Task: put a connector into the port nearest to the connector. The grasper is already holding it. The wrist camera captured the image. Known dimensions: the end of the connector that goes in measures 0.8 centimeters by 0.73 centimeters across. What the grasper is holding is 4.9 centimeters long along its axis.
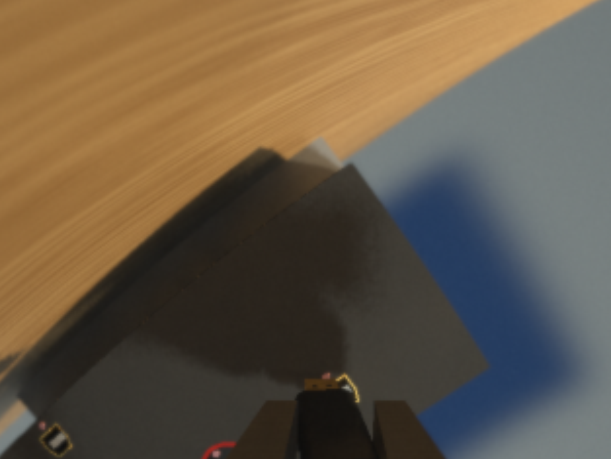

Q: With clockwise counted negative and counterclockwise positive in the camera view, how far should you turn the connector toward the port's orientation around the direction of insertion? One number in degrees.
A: +36°

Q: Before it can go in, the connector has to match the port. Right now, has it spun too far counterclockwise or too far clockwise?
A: clockwise

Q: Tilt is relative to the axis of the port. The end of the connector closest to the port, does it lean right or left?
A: It leans left.

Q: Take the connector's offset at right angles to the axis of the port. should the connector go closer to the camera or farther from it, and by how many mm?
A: farther from the camera, 3.6 mm

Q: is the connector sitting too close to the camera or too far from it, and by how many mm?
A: too close to the camera, 3.6 mm

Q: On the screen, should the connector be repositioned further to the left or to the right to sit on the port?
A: It should be repositioned further to the right.

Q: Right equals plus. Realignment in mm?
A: 5.4 mm
